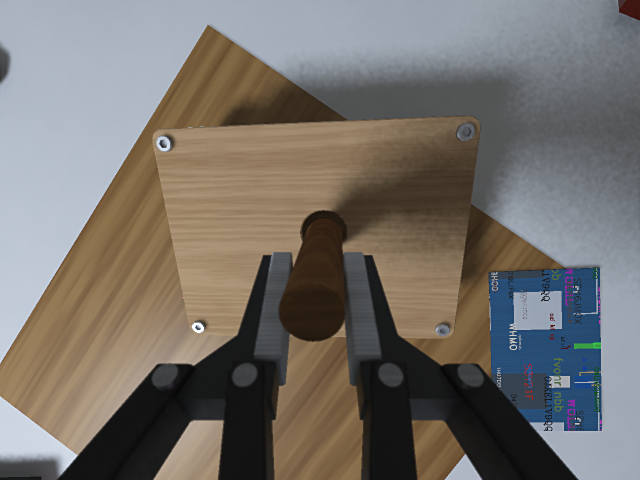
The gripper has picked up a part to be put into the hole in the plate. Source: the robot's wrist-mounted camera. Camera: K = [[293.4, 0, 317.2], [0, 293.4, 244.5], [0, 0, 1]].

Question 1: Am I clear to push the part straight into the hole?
Yes. It's lined up and straight, so push it straight in.
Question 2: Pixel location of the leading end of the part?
(324, 236)
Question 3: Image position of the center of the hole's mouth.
(323, 232)
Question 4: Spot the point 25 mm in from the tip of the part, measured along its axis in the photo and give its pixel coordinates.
(320, 258)
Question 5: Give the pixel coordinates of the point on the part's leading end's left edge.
(306, 233)
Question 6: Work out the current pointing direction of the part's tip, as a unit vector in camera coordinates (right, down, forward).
[0.07, -0.32, 0.95]
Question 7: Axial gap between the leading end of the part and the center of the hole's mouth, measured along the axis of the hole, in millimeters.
1.2 mm
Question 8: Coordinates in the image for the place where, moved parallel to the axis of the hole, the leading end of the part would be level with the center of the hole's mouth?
(324, 235)
